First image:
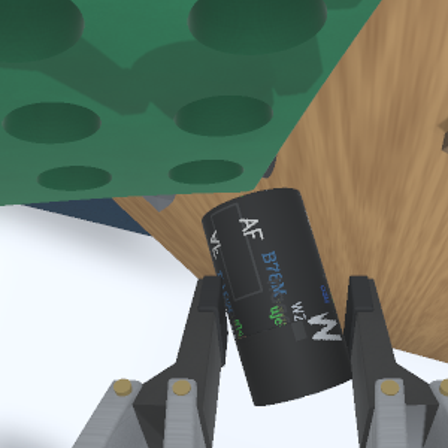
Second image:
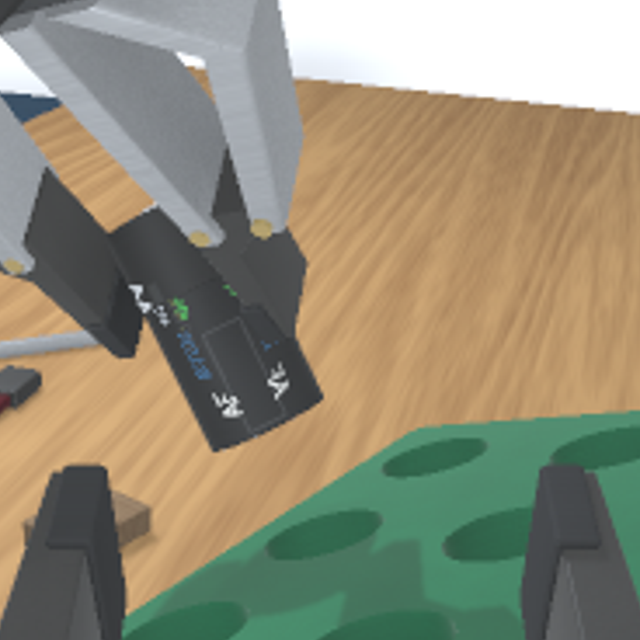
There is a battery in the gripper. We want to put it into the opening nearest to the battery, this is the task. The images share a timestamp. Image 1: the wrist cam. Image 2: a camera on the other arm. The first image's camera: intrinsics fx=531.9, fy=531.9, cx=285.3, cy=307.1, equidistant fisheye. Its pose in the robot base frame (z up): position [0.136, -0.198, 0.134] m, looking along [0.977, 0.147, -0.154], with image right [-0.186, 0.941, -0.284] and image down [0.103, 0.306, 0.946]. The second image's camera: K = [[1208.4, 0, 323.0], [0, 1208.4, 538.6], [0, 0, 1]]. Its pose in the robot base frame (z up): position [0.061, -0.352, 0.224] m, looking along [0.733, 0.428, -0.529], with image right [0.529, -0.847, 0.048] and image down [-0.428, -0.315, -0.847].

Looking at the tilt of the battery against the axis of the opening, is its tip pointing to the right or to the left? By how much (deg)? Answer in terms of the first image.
Left, 11°
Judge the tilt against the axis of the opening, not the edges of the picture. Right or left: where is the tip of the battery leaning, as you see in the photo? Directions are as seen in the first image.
left
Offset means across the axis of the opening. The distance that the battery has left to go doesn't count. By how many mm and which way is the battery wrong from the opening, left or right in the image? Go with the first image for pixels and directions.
6.9 mm right
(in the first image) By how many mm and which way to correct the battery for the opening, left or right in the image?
6.9 mm left
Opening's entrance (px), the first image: [223, 117]
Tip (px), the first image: [250, 206]
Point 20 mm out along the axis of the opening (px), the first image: [227, 172]
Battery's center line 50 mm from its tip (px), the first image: [294, 357]
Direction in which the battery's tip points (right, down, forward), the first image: [-0.28, -0.96, 0.05]
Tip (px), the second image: [268, 424]
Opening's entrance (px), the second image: [323, 534]
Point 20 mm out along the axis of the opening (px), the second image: [303, 464]
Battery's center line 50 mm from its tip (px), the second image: [182, 248]
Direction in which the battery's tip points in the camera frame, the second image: [0.43, 0.88, 0.21]
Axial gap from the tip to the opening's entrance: 32.3 mm
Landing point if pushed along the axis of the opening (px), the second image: [301, 536]
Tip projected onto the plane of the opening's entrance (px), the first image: [244, 115]
